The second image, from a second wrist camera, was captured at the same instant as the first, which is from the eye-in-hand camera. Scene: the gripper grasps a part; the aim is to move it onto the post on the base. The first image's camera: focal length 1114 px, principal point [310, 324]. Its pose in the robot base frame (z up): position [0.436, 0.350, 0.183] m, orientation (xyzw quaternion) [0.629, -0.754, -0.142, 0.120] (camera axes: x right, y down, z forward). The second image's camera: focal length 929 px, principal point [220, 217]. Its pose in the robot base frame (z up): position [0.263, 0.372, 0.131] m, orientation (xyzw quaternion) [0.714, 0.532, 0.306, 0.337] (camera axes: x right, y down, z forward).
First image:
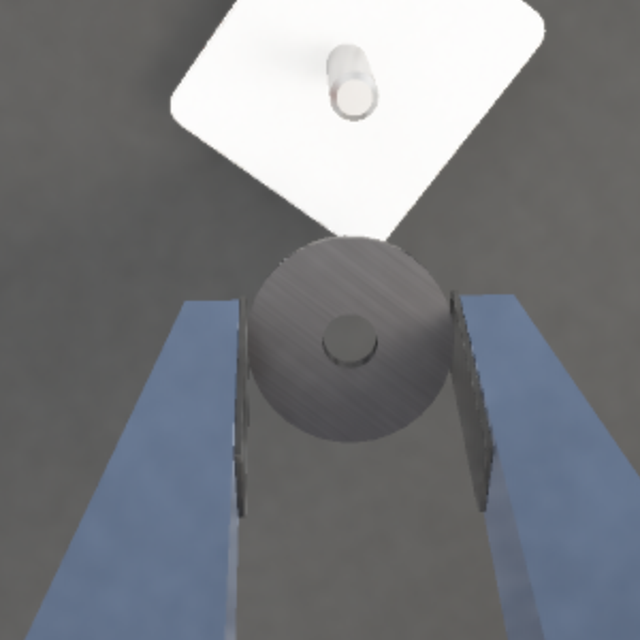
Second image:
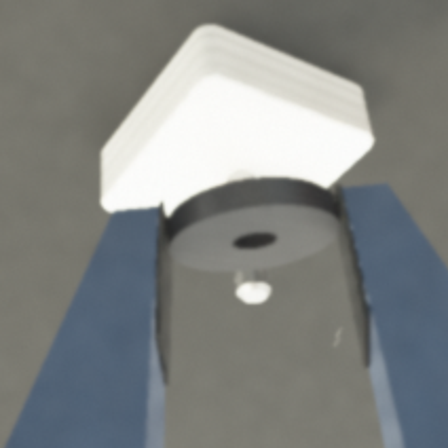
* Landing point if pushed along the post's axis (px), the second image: [248, 196]
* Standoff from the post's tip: 3.1 mm
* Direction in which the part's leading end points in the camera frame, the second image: [-0.12, -0.91, 0.39]
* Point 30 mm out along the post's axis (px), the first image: [366, 150]
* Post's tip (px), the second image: [254, 296]
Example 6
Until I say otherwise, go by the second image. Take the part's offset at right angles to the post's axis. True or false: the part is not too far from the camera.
True
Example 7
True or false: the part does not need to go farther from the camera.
False
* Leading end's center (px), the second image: [250, 212]
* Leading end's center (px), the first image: [349, 335]
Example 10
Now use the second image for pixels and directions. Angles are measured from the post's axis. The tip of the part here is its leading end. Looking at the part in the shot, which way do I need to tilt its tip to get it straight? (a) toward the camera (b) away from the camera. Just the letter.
b
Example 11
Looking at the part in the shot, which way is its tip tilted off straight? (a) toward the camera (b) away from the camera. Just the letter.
a
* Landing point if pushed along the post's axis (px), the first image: [348, 326]
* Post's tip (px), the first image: [354, 97]
